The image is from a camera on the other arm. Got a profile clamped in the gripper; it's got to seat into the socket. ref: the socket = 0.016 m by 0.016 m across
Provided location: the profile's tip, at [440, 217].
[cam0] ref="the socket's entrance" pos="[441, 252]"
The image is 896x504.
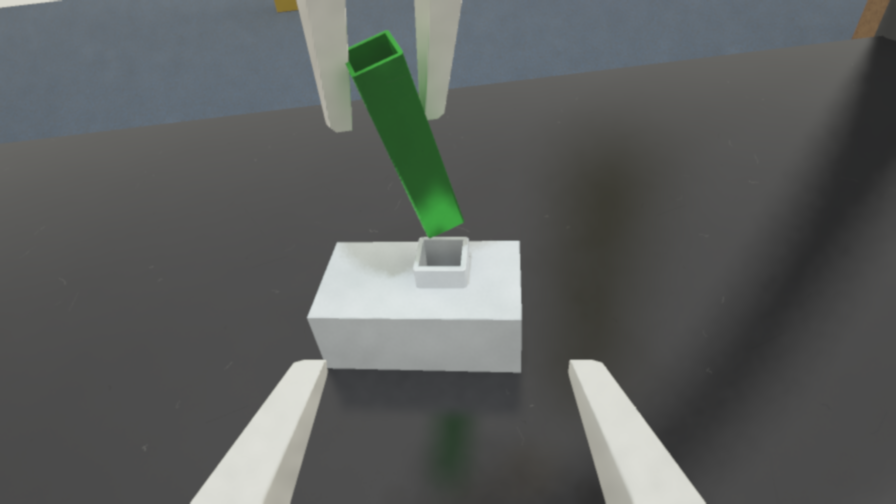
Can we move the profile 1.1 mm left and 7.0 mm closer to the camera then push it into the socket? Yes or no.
No. Tilt the profile's tail end 11° right and 12° farther from the camera, pivoting on its tip. Roll it 24° clockwise, as seen from its tail end. Then make that move, and push it straight in.
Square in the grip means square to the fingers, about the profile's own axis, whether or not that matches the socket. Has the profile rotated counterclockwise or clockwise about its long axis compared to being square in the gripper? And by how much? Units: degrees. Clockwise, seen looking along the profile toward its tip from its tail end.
5° clockwise
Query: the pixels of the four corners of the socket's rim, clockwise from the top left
[423, 239], [463, 239], [460, 266], [418, 266]
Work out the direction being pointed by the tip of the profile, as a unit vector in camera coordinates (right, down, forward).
[0.25, 0.57, 0.78]
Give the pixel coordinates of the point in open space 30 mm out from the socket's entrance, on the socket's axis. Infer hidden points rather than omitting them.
[433, 187]
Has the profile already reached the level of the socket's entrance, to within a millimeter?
No
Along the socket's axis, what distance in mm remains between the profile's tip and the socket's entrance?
11.6 mm
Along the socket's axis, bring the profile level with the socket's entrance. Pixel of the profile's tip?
[442, 240]
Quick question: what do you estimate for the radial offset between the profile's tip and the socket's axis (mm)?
7.1
